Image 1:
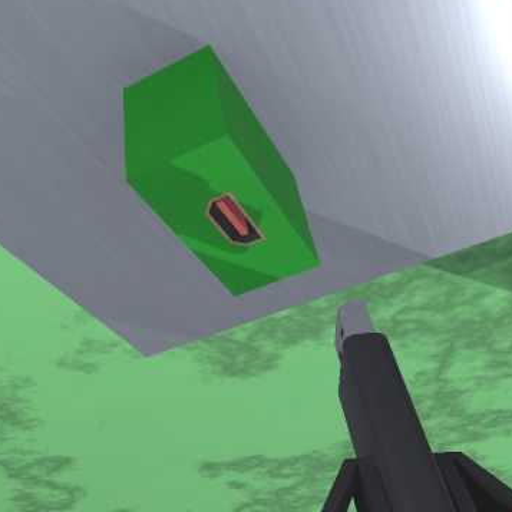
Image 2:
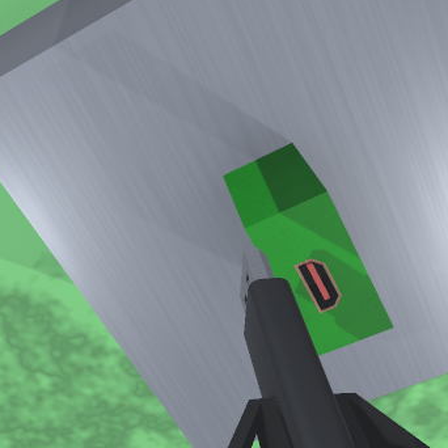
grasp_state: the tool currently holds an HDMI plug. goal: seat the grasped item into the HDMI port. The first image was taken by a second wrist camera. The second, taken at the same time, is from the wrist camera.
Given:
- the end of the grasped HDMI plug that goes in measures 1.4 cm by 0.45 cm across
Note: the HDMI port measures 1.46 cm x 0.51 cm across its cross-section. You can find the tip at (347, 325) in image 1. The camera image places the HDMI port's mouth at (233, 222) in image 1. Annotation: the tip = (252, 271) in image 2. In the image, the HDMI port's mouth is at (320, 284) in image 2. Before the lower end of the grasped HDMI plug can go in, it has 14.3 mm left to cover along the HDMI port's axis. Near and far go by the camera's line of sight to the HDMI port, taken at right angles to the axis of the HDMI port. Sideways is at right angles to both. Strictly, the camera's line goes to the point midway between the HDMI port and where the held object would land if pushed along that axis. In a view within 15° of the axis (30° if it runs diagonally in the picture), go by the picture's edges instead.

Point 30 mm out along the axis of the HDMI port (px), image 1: (261, 374)
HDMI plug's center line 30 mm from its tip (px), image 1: (400, 482)
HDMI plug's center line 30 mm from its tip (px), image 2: (301, 415)
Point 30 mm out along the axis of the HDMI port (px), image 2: (376, 388)
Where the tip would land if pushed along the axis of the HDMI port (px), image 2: (237, 231)
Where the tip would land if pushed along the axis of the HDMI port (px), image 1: (328, 262)

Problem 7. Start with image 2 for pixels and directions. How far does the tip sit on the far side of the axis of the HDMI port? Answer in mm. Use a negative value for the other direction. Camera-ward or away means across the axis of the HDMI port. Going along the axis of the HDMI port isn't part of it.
-22.0

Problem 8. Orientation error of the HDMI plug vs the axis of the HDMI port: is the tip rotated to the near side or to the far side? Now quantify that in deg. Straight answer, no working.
Near side, 11°

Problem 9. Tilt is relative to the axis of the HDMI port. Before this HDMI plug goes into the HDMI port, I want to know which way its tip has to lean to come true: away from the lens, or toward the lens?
Away from the lens

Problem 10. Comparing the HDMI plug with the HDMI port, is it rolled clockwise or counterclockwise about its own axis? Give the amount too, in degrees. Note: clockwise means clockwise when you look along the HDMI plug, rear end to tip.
Clockwise, 25°

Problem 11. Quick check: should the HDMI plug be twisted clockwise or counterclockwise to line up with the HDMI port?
counterclockwise
